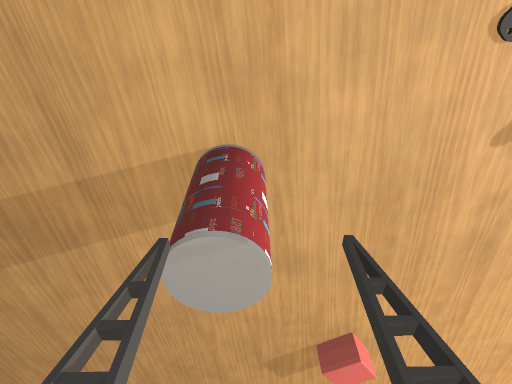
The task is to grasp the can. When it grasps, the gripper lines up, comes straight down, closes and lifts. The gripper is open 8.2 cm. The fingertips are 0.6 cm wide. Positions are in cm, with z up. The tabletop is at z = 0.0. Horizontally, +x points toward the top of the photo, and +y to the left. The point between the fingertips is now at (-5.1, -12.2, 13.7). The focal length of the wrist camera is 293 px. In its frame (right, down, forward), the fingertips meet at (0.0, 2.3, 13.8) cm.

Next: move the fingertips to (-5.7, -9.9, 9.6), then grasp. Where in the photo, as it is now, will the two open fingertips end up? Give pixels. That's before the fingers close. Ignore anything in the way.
(150, 204) and (286, 202)

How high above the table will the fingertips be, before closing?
9.6 cm

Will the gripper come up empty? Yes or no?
Yes
